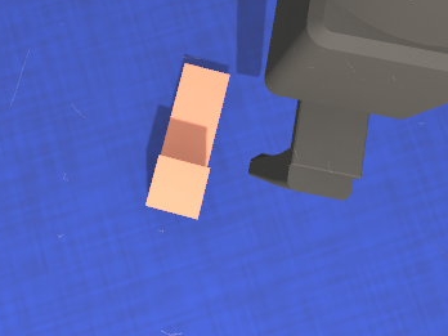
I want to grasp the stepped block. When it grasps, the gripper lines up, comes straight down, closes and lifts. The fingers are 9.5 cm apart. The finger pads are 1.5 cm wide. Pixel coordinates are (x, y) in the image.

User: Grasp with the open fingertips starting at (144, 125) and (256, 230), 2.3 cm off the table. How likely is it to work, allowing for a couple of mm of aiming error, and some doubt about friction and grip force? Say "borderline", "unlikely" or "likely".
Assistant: borderline
